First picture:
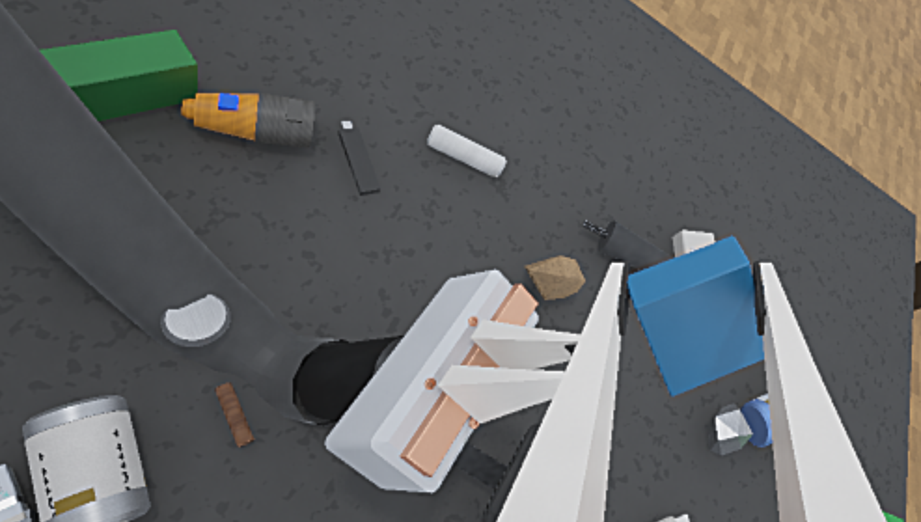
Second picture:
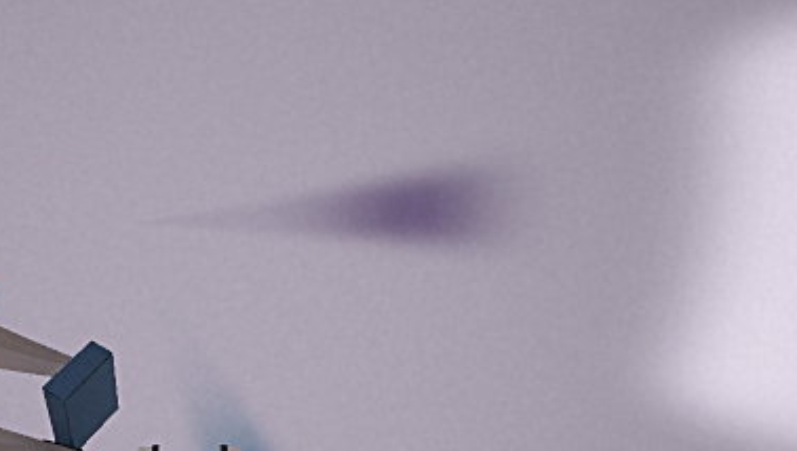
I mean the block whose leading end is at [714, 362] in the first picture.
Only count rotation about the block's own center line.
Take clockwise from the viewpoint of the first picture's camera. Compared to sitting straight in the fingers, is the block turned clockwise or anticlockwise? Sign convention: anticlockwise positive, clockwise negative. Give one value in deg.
+18
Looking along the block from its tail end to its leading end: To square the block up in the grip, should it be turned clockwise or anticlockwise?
clockwise
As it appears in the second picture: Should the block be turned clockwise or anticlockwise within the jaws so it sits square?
anticlockwise
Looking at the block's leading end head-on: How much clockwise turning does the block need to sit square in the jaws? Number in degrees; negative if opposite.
-18
